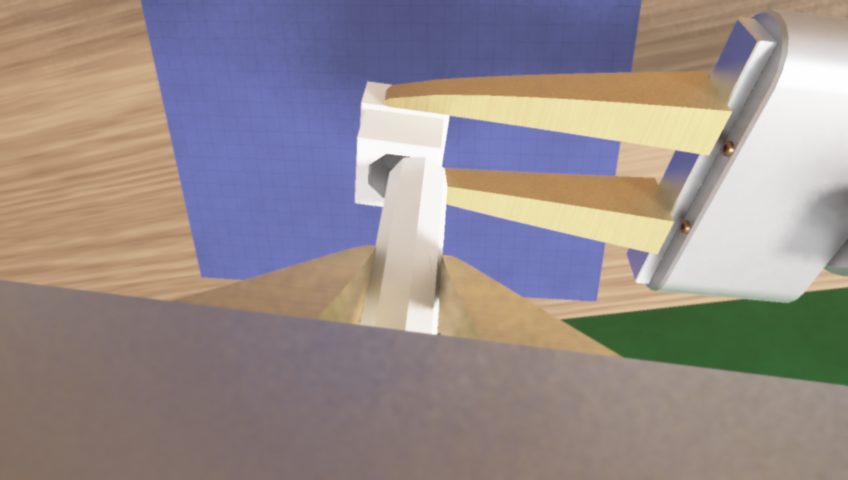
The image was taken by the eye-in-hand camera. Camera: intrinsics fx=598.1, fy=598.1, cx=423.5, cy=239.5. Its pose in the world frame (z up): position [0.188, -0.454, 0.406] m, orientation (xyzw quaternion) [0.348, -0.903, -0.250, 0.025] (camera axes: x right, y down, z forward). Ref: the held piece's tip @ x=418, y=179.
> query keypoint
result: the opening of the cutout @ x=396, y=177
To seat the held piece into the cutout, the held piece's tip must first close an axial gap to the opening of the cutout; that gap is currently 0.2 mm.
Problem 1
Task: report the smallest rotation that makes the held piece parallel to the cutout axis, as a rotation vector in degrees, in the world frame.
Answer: [0, 0, 0]
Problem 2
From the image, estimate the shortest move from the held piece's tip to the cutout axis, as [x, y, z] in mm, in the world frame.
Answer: [5.7, 4.2, 0.5]
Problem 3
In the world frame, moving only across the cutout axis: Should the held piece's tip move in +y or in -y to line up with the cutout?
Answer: +y
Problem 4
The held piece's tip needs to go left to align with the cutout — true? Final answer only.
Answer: Yes
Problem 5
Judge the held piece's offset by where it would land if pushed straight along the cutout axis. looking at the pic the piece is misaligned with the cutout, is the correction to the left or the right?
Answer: to the left
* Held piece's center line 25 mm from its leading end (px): x=411, y=232
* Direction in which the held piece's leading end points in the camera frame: [0.07, -0.67, 0.74]
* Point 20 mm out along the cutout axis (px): x=388, y=218
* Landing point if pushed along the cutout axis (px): x=418, y=179
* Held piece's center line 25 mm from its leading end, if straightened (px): x=411, y=232
